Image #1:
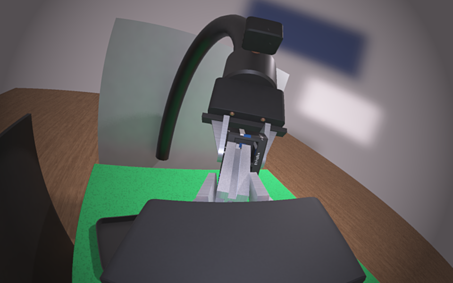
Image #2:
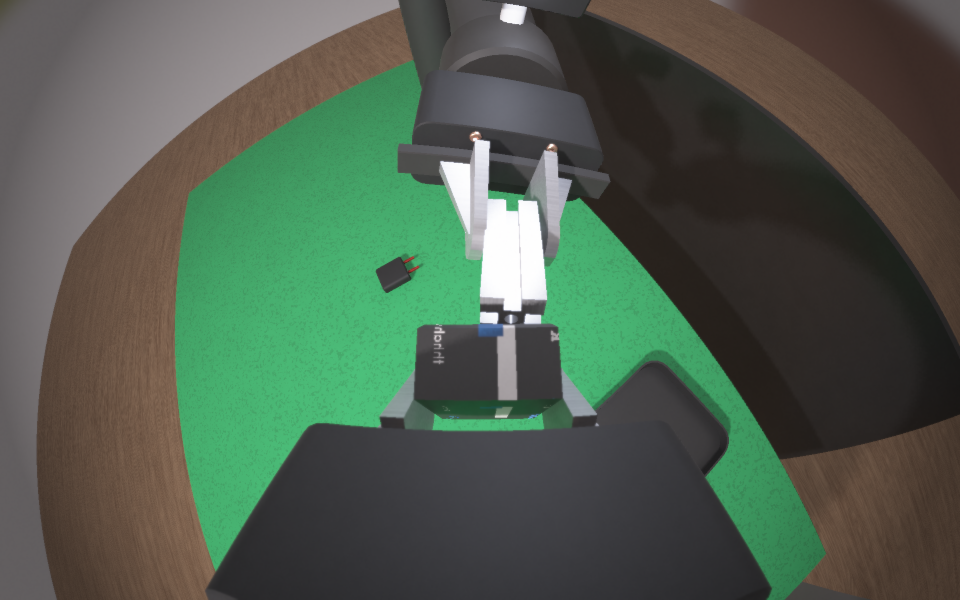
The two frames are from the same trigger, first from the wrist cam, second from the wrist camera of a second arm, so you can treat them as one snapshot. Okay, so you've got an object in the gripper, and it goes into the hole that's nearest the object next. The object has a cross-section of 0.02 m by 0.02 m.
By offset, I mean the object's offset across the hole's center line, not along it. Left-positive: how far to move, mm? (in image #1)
-7 mm
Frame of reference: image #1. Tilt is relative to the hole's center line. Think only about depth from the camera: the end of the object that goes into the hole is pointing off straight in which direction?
Toward the camera
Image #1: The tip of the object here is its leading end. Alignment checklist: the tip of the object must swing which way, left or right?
left
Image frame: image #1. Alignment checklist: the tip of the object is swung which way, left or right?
right
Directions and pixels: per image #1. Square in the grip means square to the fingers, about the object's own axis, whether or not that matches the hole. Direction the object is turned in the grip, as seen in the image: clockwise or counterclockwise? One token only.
clockwise
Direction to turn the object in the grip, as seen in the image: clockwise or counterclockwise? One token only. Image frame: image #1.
counterclockwise
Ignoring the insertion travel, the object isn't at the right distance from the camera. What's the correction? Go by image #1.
Move it farther from the camera.
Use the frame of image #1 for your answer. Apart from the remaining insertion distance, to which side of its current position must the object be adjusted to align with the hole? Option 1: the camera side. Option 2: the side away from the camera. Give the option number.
2
